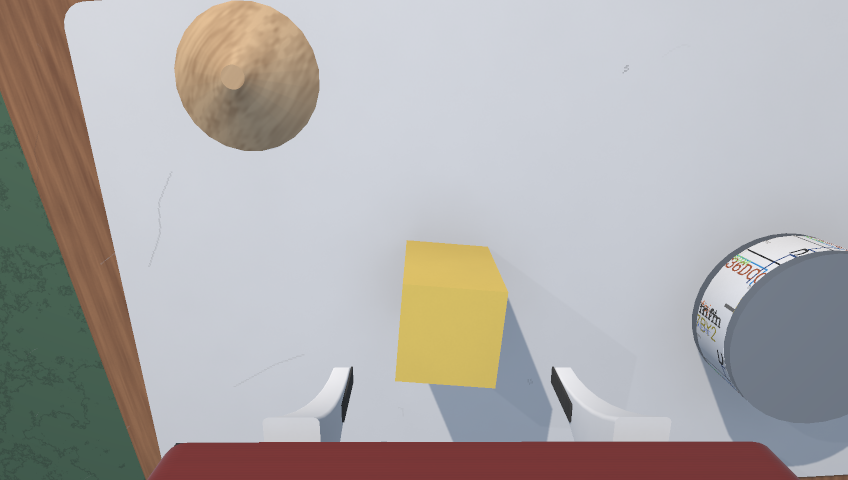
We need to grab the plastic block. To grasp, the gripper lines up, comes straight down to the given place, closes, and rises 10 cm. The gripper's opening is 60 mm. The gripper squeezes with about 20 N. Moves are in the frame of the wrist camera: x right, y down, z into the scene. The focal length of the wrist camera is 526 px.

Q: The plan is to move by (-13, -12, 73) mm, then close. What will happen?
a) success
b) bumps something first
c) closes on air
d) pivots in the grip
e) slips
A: b

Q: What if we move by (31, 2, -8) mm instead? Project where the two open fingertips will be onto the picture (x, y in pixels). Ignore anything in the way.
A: (458, 389) and (666, 388)

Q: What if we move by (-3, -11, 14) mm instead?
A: (349, 329) and (531, 329)

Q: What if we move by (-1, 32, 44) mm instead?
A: (366, 427) and (521, 427)

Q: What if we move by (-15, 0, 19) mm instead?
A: (315, 360) and (492, 360)
